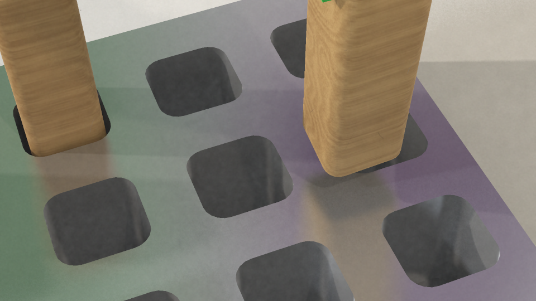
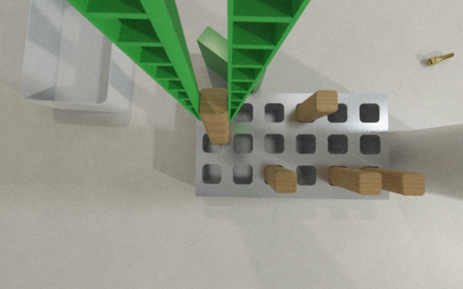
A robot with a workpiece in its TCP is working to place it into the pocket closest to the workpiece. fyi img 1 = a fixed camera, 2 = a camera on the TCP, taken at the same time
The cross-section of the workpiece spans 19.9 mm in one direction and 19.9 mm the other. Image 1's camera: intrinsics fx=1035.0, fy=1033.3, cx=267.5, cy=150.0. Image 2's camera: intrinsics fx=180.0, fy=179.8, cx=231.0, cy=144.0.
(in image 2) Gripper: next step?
Swing the workpiece's back end 3° left and 12° toward the bottom of the picture, pivoting on its tip. Move the workpiece 9.7 mm left and 6.8 mm toward the bottom of the picture. Then guide it straight in.
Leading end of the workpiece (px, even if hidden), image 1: [351, 136]
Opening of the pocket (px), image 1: [373, 133]
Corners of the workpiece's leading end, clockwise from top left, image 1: [302, 118], [370, 95], [400, 154], [331, 178]
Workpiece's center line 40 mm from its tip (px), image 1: [363, 37]
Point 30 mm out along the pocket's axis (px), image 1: [379, 46]
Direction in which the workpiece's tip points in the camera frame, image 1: [0.01, 0.50, 0.86]
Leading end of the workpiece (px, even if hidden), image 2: [219, 136]
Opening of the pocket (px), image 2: [212, 143]
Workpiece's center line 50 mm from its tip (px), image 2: [216, 120]
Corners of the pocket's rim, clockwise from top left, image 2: [202, 133], [222, 133], [221, 152], [202, 152]
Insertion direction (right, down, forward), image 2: [0.03, 0.04, 1.00]
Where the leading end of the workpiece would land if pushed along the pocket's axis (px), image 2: [220, 137]
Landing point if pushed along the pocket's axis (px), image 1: [350, 163]
